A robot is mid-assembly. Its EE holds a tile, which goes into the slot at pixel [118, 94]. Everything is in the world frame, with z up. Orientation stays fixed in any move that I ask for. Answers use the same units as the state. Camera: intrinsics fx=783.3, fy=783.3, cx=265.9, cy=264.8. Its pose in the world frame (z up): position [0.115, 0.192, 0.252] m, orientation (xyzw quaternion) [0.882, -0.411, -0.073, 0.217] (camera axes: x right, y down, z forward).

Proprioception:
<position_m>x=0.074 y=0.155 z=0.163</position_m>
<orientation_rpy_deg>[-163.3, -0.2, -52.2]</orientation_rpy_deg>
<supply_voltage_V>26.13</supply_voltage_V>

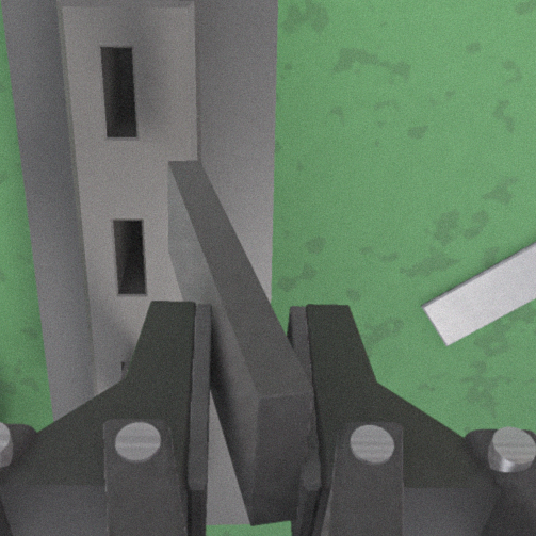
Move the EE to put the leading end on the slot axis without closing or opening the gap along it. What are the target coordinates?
x=0.077 y=0.175 z=0.163
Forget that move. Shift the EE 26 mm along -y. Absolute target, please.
x=0.074 y=0.129 z=0.163
